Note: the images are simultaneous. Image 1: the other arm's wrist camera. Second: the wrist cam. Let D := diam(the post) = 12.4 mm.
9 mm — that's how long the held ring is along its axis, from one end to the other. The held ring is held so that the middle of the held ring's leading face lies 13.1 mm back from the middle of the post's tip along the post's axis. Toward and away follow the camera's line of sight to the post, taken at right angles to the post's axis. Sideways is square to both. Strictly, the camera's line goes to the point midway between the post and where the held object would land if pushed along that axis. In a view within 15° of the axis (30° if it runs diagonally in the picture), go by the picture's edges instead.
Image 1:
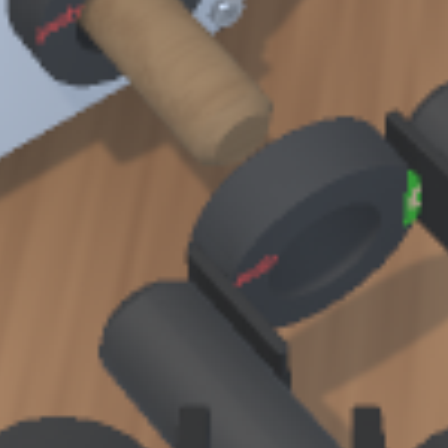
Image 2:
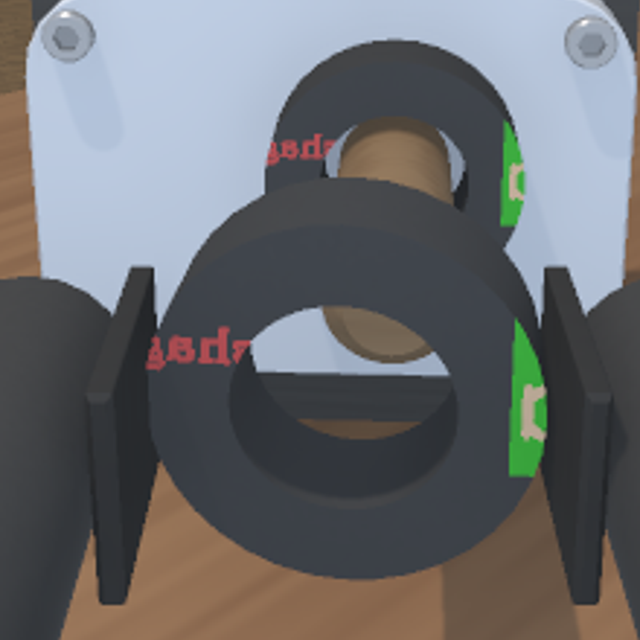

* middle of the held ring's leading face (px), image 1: (286, 200)
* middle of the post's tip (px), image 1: (242, 139)
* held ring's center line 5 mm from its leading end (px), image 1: (309, 230)
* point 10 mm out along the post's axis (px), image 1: (289, 192)
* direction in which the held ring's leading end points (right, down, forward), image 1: [-0.54, -0.68, 0.50]
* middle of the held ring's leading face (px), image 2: (355, 347)
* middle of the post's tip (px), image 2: (391, 312)
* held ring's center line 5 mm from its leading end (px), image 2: (348, 382)
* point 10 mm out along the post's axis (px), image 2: (389, 374)
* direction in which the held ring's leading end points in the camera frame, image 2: [0.11, -0.29, 0.95]
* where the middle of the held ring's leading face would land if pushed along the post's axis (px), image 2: (361, 268)
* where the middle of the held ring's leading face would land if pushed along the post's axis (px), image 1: (224, 130)
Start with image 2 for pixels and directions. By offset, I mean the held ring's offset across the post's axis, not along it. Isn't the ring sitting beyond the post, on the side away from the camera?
No
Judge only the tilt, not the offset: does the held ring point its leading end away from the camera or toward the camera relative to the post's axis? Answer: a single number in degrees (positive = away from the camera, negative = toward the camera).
0
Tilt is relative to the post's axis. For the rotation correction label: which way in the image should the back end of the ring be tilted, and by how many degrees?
Right, 4°
